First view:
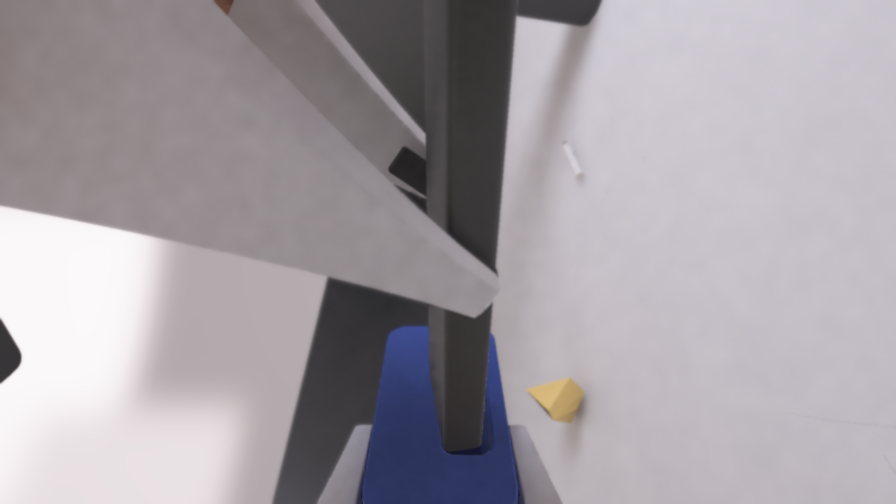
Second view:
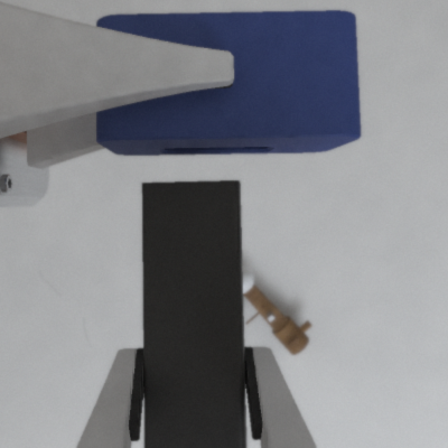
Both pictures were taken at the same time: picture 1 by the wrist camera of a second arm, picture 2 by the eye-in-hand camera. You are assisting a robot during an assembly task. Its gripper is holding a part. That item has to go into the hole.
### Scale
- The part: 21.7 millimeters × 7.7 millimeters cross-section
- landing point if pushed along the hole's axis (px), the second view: [191, 149]
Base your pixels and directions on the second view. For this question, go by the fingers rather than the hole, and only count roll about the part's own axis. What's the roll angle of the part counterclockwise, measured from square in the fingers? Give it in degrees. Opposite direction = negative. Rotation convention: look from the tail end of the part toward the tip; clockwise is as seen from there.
+9.3
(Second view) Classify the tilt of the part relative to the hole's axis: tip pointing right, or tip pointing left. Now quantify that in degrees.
0.1° left
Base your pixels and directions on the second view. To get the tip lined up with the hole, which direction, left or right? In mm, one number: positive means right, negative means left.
+5.9
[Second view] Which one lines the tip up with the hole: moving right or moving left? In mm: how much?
5.9 mm right
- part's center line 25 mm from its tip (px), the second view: [193, 294]
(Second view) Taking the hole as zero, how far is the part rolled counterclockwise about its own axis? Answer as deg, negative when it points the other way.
+9.3
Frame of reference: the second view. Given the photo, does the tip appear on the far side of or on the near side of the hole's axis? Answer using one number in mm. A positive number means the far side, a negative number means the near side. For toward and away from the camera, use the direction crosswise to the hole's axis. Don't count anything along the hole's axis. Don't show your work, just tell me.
-3.1
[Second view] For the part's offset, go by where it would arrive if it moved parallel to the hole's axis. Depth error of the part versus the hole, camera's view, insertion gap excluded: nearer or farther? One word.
nearer
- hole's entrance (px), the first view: [464, 404]
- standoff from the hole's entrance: 7.4 mm
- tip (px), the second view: [191, 182]
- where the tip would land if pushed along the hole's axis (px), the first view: [452, 426]
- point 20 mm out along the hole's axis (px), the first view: [467, 339]
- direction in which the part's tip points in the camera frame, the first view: [-0.01, 0.86, 0.51]
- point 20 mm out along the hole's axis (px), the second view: [218, 236]
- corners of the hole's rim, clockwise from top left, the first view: [441, 364], [483, 365], [492, 453], [441, 453]
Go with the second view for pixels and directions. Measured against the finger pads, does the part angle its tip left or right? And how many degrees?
0.1° left
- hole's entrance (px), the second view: [216, 150]
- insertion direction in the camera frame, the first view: [-0.01, 0.86, 0.51]
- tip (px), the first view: [453, 403]
